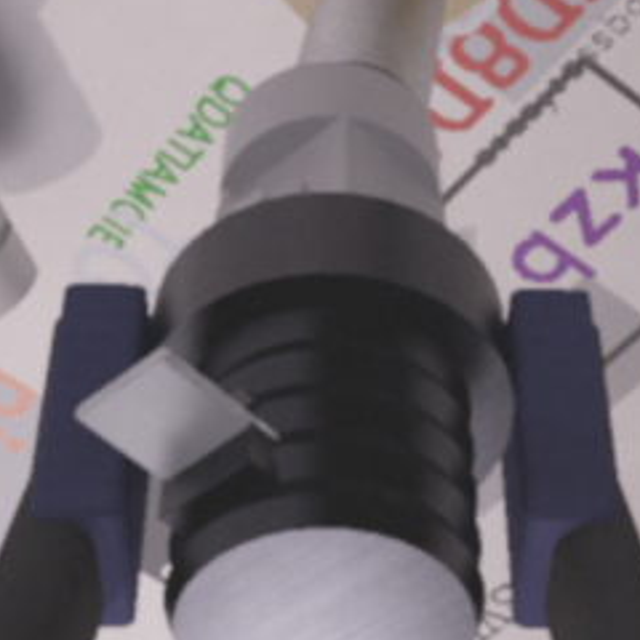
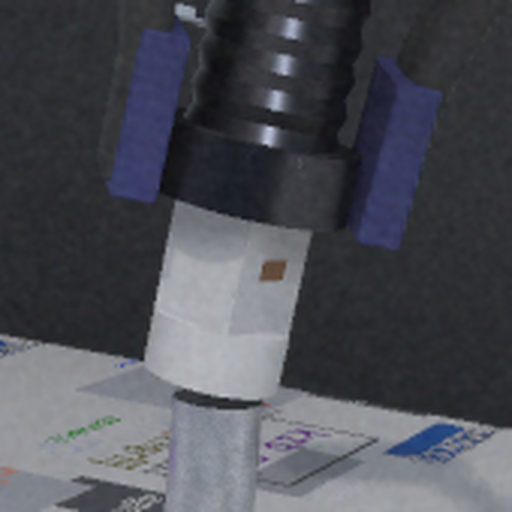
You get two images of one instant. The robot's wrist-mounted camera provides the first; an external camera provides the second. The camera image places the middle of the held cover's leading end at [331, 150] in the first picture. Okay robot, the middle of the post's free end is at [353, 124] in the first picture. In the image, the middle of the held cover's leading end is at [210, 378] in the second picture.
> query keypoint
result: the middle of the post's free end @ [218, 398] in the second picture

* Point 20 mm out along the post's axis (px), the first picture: [327, 238]
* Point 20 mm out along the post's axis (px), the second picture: [228, 271]
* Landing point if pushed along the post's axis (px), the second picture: [208, 399]
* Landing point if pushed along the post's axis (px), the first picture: [335, 133]
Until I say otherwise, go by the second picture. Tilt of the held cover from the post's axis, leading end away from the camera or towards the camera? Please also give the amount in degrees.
Away, 1.4°
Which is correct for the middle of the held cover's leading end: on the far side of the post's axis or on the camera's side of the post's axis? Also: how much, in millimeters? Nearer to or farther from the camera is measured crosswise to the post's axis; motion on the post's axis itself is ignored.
Camera's side, 1.5 mm
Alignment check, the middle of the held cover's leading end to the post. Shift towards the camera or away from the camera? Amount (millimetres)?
Away, 1.5 mm
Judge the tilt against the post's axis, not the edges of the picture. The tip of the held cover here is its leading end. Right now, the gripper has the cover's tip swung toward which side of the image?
Left
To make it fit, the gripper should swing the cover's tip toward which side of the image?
Right
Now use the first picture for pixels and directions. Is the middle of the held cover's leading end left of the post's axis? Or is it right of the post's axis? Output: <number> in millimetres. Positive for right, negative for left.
-1.6
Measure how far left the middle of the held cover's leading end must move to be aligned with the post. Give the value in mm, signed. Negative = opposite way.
-1.6
